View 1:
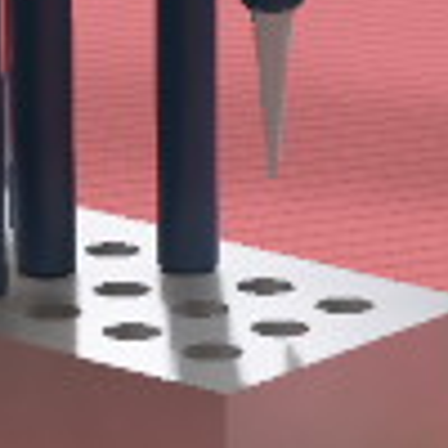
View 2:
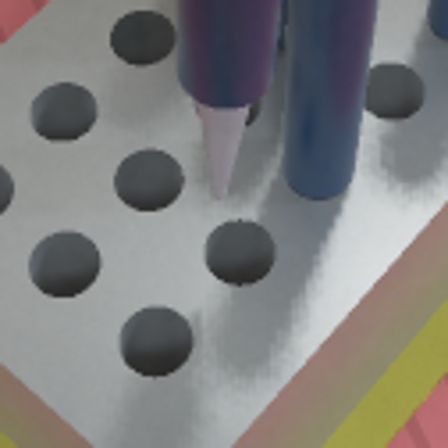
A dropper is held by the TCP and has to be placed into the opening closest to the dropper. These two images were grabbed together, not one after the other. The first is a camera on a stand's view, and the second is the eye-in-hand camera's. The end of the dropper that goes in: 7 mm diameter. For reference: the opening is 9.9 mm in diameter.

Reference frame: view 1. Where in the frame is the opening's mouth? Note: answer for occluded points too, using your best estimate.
[265, 286]

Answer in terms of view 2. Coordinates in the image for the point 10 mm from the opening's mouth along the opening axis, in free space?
[239, 220]

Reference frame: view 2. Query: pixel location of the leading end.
[219, 196]

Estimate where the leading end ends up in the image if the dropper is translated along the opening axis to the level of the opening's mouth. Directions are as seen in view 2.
[222, 260]

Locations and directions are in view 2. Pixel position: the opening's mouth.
[239, 252]

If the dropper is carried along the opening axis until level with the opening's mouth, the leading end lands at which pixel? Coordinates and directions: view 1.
[272, 290]

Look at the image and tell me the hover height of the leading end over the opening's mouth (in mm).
19 mm

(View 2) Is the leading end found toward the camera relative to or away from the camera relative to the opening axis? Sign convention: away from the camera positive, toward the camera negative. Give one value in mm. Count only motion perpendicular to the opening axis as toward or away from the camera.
-1

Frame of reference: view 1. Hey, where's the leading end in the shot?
[272, 179]

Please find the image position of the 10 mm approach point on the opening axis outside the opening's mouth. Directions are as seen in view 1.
[265, 229]

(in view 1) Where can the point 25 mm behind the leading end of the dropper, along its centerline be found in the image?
[272, 30]

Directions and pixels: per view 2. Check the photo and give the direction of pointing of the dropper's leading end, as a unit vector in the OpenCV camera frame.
[-0.04, 0.49, 0.87]

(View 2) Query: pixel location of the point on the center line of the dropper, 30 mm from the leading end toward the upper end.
[225, 65]

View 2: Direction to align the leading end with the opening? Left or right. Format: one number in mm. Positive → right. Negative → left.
2

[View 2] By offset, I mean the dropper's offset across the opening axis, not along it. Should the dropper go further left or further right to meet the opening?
right

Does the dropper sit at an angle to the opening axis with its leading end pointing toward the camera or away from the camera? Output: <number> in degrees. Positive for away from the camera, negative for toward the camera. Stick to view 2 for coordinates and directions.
0

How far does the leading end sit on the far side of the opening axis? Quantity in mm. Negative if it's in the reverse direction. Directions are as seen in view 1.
-2

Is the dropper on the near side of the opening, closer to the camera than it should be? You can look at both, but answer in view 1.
Yes
